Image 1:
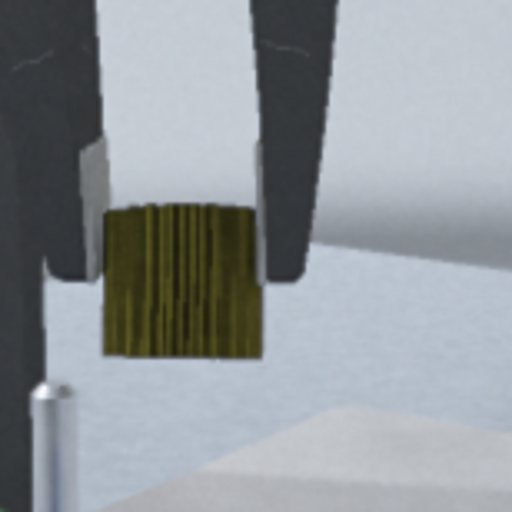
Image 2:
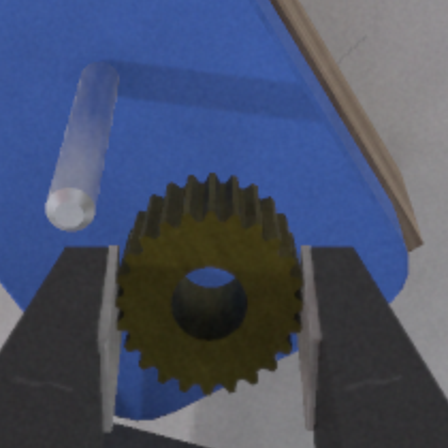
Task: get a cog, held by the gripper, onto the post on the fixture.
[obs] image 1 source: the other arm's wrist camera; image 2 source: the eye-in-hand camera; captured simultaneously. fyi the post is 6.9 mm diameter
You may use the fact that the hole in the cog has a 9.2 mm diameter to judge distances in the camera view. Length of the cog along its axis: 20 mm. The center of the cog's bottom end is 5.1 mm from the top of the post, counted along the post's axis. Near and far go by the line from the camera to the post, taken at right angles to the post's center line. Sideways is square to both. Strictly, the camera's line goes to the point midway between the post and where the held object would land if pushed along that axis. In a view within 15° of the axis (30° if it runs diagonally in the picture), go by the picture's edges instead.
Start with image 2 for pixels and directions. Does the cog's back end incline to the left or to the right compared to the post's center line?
left
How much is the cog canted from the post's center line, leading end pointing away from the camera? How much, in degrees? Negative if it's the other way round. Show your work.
Leading end at (211, 255)
20 mm back along its center line: (209, 303)
If it were straight, that would be at (210, 340)
The difference has a component of 33.2 px nearer to the camera
At about 6.97 px/mm, that's 33.2 / 6.97 = 4.8 mm
Its back end leans asin(4.8 / 20) = 14° that way, so its leading end points further from the camera
So: 14
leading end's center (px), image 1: (182, 358)
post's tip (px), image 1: (54, 383)
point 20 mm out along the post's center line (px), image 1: (51, 249)
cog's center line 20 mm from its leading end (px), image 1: (183, 215)
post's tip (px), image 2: (69, 214)
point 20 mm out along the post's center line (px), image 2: (51, 293)
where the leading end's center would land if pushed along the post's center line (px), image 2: (211, 236)
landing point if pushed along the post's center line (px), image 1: (181, 394)
